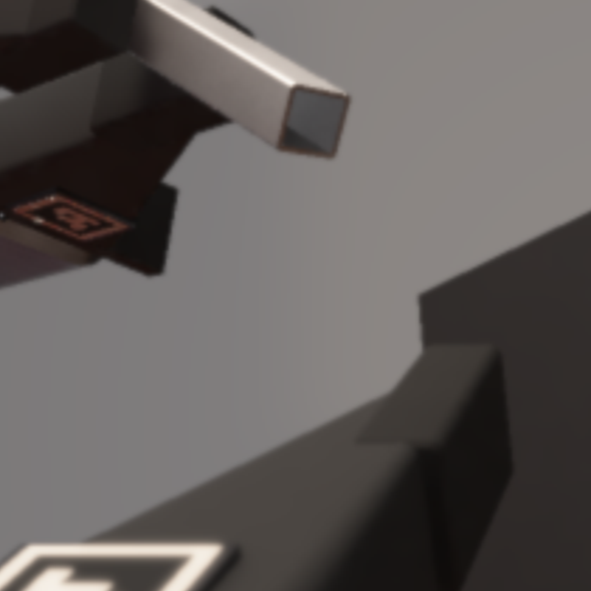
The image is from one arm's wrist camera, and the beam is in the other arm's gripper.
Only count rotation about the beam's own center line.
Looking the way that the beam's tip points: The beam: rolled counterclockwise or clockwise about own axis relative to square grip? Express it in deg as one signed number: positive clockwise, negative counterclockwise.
19

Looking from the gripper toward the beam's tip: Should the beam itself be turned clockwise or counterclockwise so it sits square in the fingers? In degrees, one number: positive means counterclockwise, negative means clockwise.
19

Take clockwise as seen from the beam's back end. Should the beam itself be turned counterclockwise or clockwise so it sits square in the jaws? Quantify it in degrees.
19° counterclockwise
